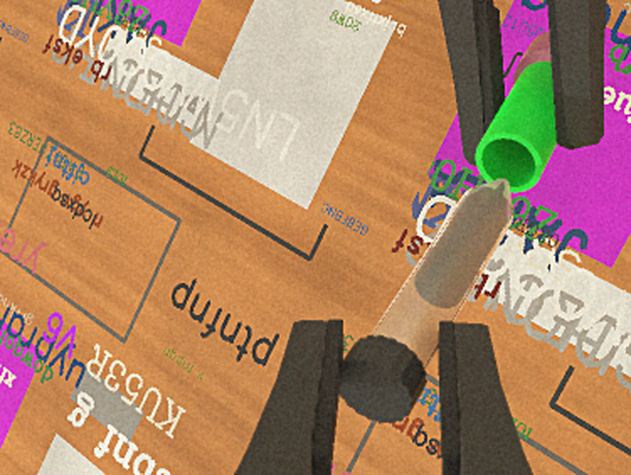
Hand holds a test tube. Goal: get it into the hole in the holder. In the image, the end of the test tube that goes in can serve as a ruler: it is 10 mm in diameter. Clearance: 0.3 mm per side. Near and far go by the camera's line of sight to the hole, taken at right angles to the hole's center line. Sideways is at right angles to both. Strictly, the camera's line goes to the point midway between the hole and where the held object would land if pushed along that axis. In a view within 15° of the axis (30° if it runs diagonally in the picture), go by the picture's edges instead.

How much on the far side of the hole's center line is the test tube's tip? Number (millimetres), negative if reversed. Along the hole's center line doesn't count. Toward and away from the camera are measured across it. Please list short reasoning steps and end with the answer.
Tip at (503, 184), hole at (508, 163)
Gap along the axis ≈ 4.6 mm
Pushed straight in, it lands at (510, 170)
Its miss has a component of 5.2 px away from the camera
Scale that way ≈ 4.31 px/mm
Offset = 5.2 / 4.31 = 1.2 mm
Answer: +1.2
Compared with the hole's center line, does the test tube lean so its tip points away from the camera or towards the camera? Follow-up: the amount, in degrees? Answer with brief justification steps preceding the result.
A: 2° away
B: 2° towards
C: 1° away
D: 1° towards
Tip at (503, 184)
50 mm back along its center line: (395, 356)
If it were straight, that would be at (403, 368)
The difference has a component of 6.8 px towards the camera
At about 4.16 px/mm, that's 6.8 / 4.16 = 1.6 mm
Its rear end leans asin(1.6 / 50) = 2° that way, so its tip points away from the camera
Answer: A
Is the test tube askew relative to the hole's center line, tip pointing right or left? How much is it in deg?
Right, 2°
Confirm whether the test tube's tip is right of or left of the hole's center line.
Right
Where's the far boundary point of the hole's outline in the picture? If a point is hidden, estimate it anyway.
(497, 182)
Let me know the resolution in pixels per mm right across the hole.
5.4
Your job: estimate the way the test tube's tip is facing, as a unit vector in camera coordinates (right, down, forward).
[0.37, -0.65, 0.66]
